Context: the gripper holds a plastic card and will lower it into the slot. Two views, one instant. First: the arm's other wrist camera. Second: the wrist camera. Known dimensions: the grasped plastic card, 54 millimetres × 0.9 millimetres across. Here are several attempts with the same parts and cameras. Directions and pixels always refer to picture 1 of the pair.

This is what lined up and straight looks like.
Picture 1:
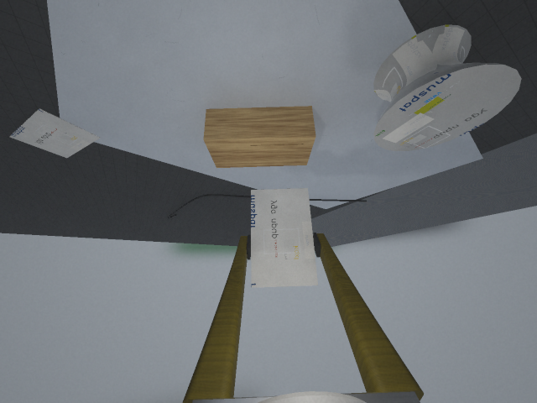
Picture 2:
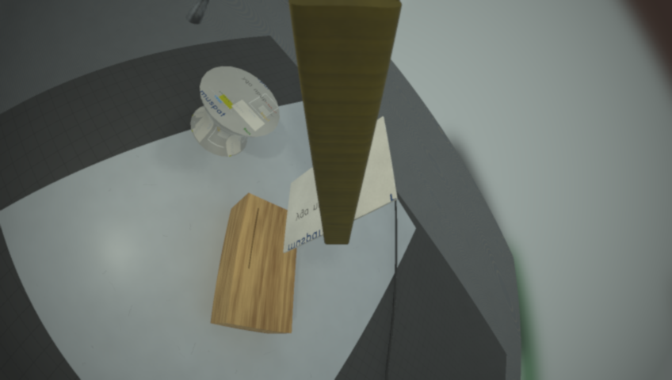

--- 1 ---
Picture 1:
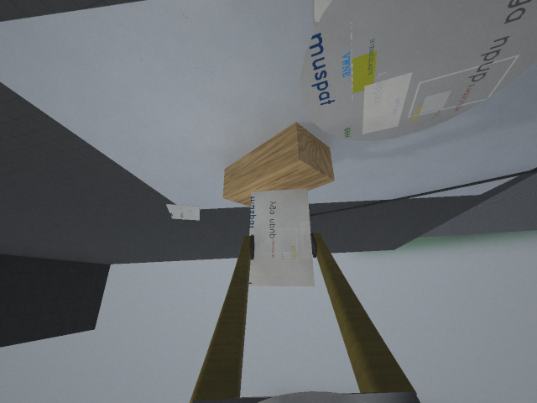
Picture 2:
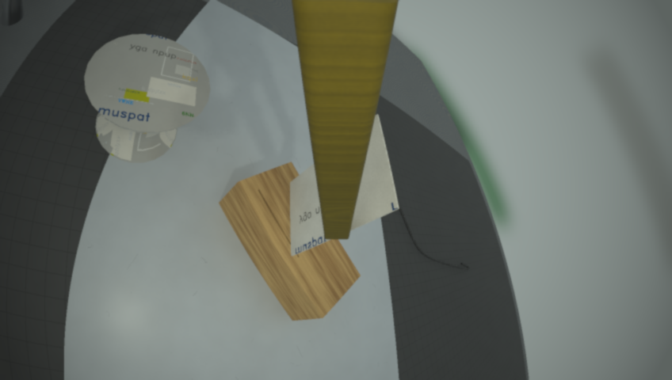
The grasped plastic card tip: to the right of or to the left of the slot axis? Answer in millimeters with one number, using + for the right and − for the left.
2.9
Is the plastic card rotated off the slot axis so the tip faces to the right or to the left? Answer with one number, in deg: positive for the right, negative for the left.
1
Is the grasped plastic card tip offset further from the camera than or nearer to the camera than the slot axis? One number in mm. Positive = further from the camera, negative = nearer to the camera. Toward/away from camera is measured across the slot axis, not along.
4.4
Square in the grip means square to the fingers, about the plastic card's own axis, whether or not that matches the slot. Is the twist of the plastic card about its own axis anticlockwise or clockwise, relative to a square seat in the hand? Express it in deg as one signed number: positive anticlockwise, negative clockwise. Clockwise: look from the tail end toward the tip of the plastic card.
8
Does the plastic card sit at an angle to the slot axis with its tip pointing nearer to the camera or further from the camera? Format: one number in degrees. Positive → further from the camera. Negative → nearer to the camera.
2
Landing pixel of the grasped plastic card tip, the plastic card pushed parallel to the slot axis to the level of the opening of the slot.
(278, 182)
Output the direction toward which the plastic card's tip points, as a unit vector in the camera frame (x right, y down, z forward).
[0.01, -0.91, 0.40]

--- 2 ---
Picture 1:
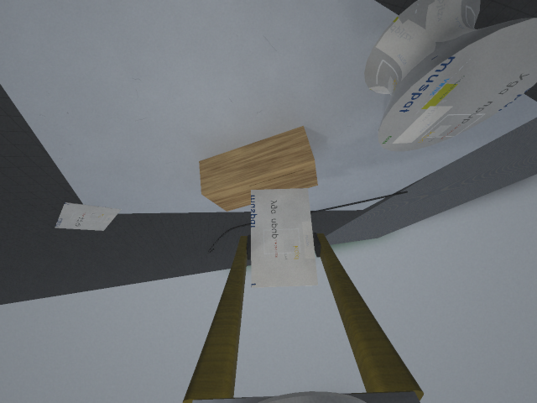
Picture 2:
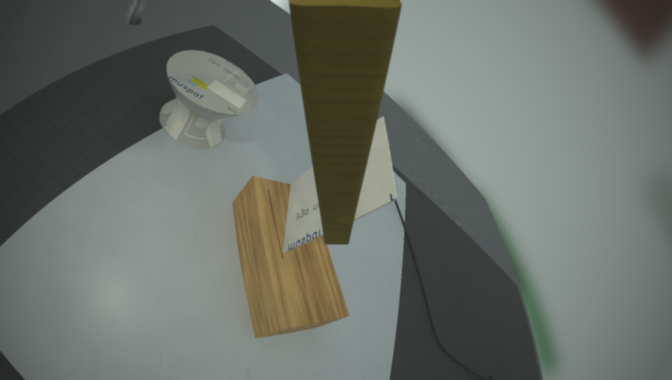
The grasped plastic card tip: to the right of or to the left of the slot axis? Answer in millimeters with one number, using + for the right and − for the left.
0.5
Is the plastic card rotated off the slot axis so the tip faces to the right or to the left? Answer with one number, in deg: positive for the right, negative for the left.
9
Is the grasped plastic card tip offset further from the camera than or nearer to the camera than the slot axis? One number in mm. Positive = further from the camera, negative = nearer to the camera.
4.2
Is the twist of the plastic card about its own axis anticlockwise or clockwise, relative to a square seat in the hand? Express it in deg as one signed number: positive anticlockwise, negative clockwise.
0
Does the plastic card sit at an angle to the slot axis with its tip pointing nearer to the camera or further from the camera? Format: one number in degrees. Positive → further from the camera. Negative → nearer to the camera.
-2
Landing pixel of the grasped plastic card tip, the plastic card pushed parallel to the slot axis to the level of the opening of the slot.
(277, 179)
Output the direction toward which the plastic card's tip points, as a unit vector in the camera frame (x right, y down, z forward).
[-0.03, -0.94, 0.35]

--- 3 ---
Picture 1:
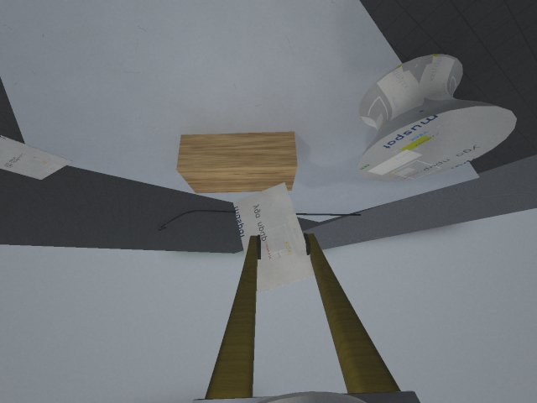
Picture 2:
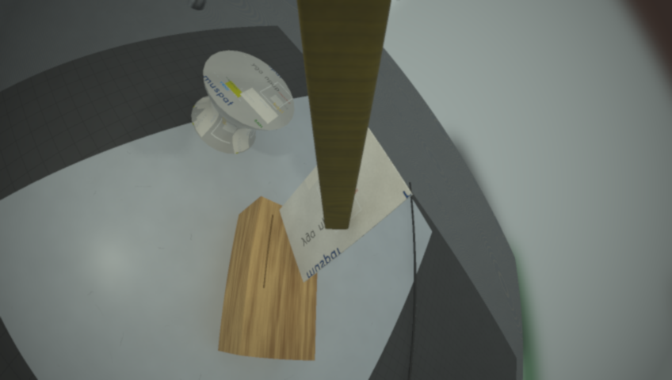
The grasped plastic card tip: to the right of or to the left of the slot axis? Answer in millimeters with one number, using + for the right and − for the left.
1.5
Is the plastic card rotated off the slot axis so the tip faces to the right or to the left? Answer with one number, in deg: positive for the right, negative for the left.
-13
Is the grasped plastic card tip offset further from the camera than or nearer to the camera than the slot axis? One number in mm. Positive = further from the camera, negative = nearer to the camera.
6.7
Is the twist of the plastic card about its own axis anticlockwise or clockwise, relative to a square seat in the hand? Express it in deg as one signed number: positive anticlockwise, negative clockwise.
17
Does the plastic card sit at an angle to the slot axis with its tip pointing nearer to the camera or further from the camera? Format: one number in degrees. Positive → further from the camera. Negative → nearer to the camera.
5
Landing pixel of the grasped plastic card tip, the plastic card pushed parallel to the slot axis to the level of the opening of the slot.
(258, 176)
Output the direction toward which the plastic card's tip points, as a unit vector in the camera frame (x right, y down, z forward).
[-0.26, -0.87, 0.41]

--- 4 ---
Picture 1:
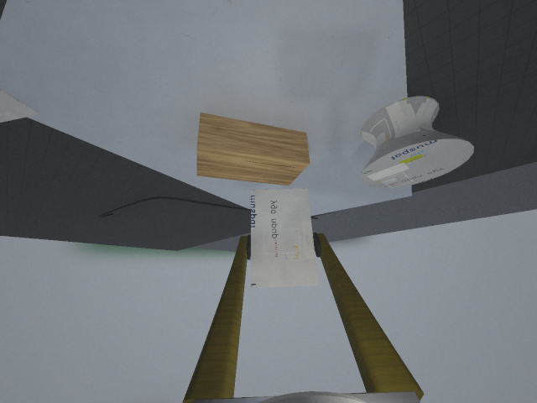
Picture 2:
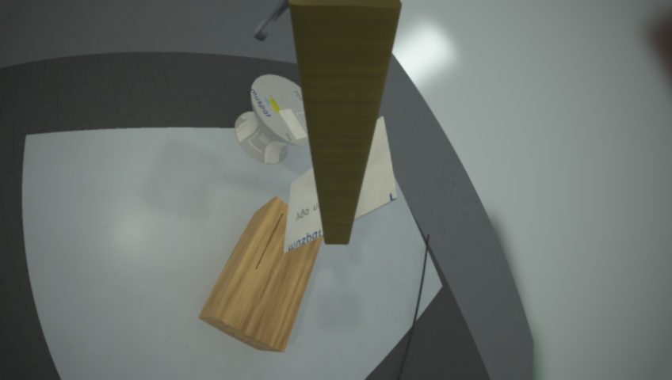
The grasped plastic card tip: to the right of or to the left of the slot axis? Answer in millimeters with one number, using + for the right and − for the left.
6.7
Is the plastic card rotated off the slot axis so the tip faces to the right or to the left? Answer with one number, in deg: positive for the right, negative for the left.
0
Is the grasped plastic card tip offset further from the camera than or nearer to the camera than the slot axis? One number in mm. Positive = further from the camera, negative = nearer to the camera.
-4.3
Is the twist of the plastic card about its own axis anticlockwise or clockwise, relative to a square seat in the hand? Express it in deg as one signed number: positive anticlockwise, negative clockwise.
0
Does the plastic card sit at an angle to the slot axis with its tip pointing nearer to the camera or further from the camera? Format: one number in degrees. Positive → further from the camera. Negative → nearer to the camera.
0
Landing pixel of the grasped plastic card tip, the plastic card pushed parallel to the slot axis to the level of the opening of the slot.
(277, 161)
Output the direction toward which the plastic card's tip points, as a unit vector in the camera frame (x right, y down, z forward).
[-0.03, -0.93, 0.36]

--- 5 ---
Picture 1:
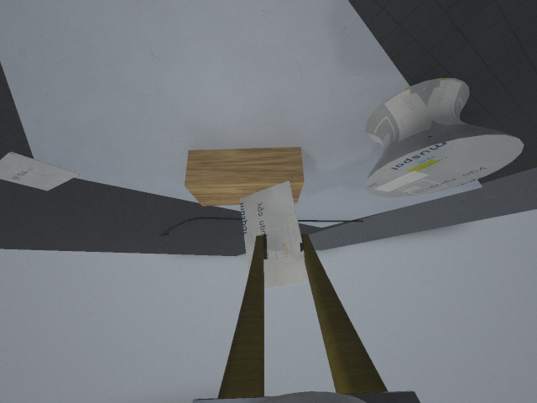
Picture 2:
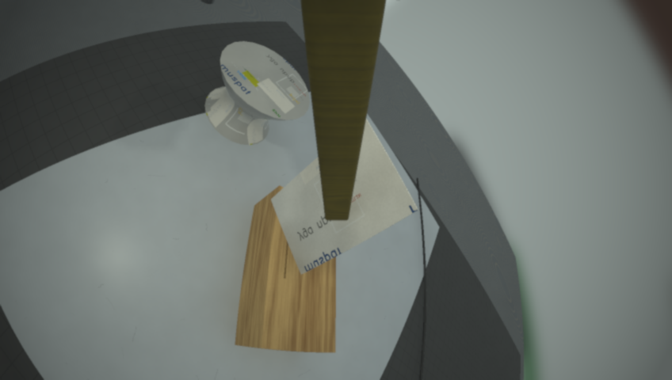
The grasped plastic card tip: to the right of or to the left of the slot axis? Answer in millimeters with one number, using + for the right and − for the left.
-0.2
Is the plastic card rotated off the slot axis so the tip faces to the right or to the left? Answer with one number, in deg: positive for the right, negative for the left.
-7
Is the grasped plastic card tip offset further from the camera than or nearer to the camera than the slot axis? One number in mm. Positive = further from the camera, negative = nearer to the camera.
-4.2
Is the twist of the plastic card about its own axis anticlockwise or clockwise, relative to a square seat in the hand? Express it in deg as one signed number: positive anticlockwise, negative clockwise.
28
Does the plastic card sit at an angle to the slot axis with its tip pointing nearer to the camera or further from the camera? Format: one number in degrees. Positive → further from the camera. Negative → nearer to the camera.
0
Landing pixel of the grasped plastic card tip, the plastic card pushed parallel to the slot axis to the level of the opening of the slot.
(263, 186)
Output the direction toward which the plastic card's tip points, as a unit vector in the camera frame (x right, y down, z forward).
[-0.15, -0.93, 0.34]
